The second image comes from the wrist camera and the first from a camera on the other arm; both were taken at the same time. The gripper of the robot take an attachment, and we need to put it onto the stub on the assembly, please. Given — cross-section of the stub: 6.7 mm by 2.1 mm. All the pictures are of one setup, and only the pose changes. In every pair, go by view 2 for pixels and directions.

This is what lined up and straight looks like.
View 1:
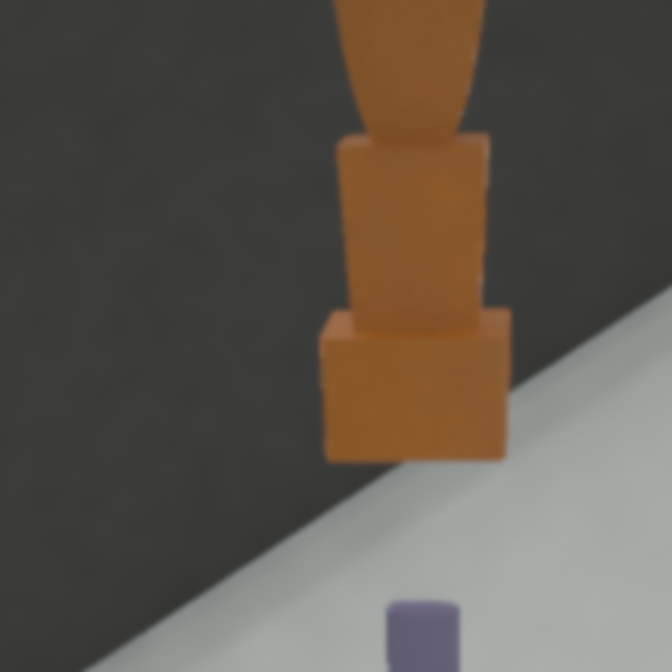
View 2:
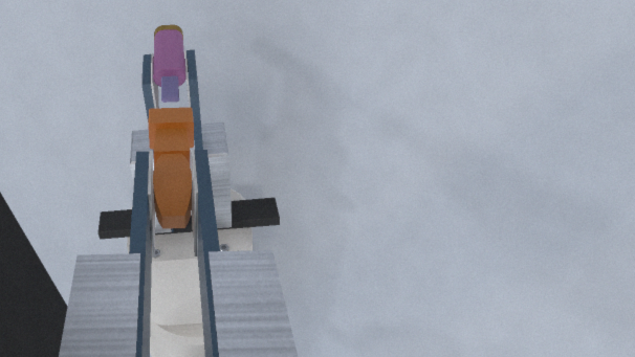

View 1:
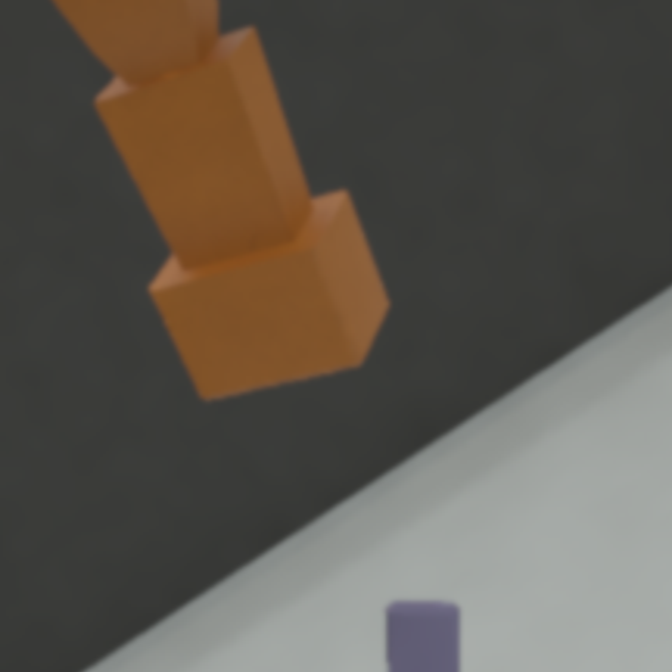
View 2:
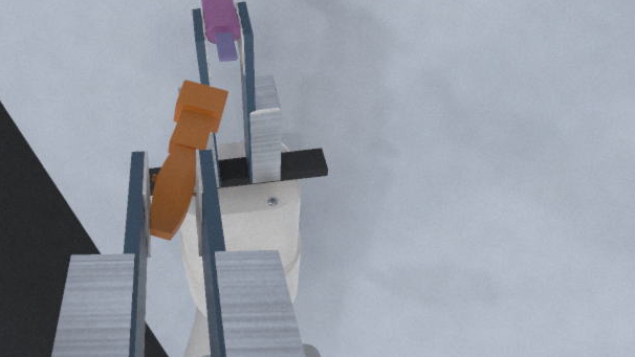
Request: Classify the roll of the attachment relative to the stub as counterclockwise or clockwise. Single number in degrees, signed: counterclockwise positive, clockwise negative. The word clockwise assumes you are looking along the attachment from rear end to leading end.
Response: -11
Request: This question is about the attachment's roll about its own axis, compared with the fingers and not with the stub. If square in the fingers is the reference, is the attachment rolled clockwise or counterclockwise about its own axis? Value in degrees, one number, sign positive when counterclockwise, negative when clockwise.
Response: -6
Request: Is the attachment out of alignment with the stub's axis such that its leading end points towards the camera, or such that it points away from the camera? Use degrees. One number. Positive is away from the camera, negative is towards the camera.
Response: -10
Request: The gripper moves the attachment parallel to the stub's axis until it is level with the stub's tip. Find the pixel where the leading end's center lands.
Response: (200, 59)

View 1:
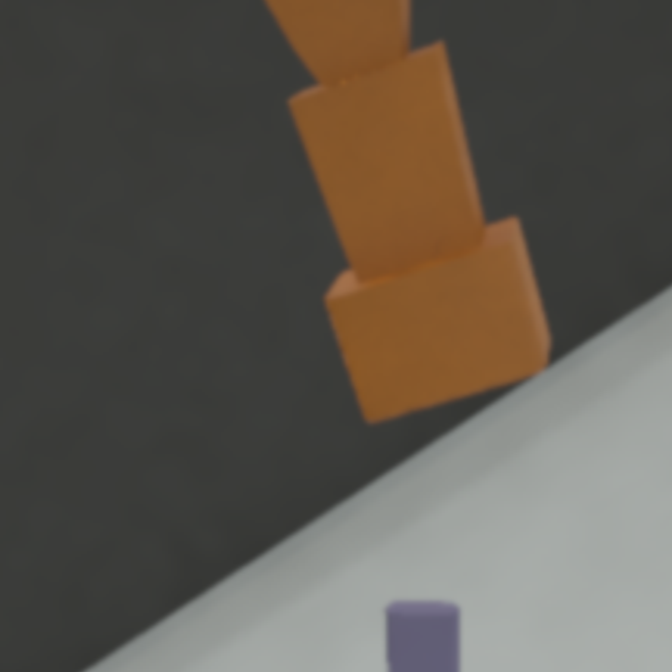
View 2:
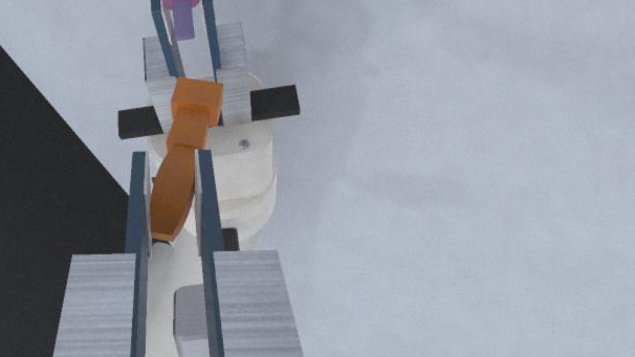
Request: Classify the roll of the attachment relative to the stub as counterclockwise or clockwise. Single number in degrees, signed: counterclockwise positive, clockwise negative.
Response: -2
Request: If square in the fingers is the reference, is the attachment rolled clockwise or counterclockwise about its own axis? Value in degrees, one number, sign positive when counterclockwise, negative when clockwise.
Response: 3
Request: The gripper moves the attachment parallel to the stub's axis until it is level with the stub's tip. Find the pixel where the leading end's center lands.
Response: (195, 43)

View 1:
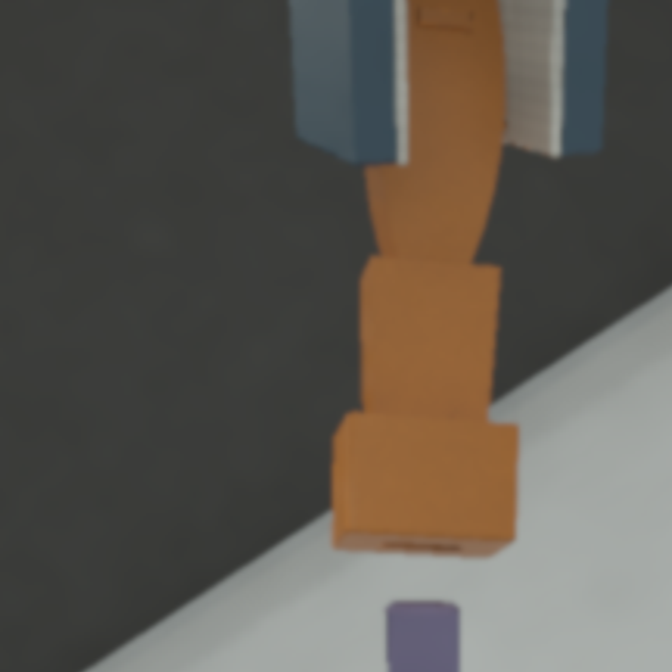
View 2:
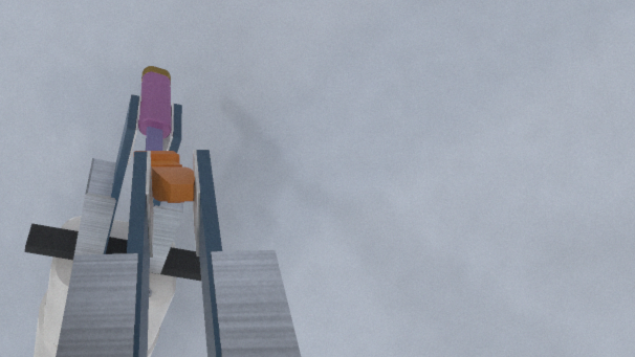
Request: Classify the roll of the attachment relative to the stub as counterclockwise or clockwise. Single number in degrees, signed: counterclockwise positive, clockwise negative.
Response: 14
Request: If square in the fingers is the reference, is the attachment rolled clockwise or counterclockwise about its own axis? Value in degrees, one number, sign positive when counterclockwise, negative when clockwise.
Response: -3
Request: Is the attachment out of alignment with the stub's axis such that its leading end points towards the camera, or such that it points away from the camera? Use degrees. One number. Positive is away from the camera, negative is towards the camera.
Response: 29
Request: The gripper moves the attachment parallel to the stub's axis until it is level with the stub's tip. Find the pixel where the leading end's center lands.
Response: (154, 156)

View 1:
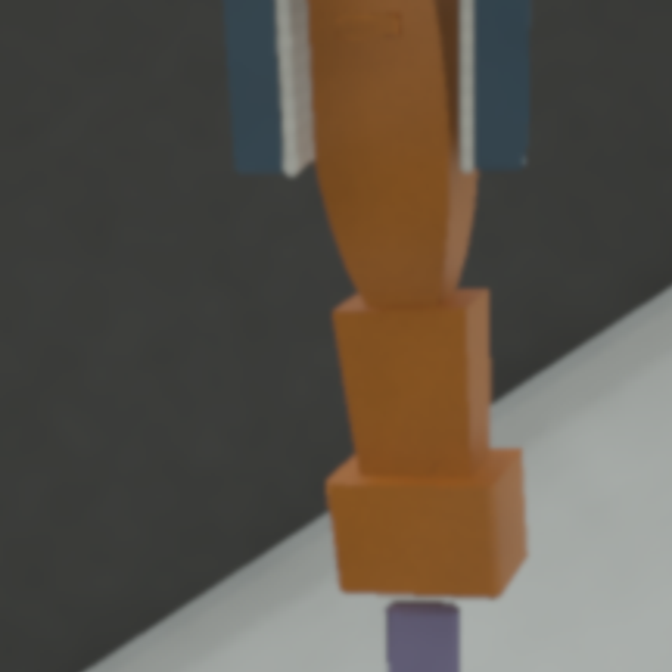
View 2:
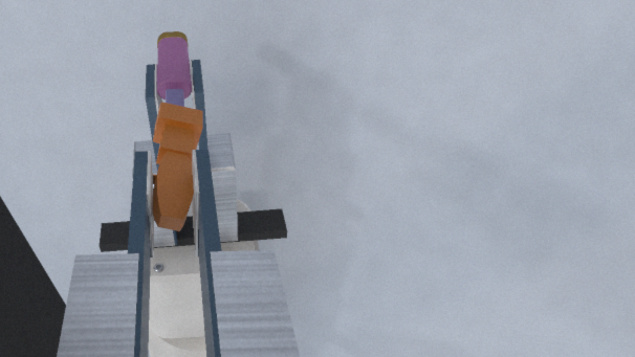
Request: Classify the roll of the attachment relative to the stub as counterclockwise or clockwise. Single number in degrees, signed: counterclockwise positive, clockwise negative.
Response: -14
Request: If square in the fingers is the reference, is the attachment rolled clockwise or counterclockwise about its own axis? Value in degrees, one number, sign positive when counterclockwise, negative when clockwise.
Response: -14
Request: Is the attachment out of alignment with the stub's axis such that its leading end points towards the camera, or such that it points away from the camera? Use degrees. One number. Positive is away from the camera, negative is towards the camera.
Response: 0
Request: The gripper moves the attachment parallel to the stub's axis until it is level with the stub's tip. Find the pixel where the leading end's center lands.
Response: (178, 114)

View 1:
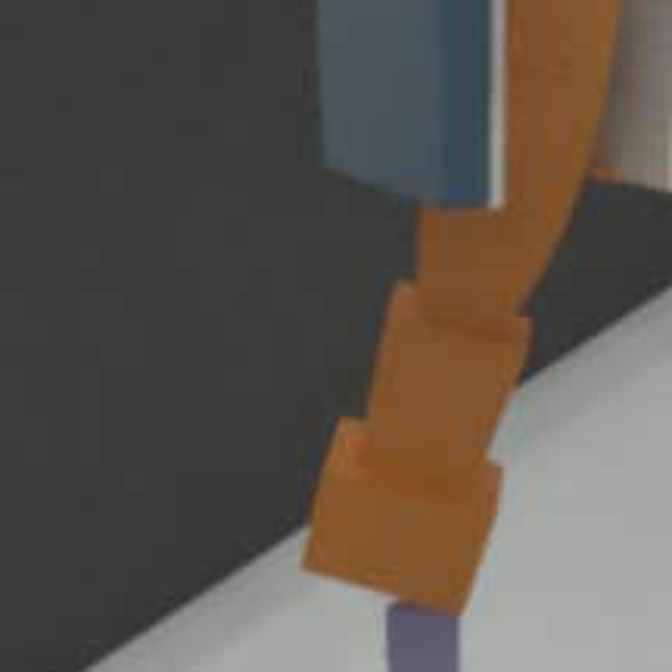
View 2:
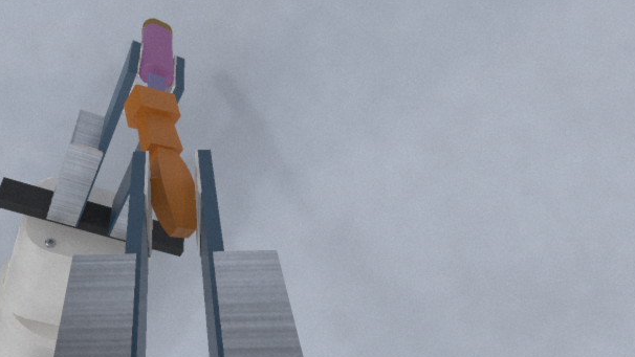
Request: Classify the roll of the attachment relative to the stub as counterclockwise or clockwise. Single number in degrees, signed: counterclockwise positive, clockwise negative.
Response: -1
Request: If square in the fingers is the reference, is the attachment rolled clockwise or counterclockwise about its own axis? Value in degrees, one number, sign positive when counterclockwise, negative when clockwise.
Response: -30
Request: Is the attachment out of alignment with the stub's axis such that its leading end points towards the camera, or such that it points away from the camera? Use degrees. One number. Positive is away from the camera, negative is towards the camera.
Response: -15
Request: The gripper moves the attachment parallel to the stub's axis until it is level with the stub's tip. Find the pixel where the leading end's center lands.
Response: (149, 95)
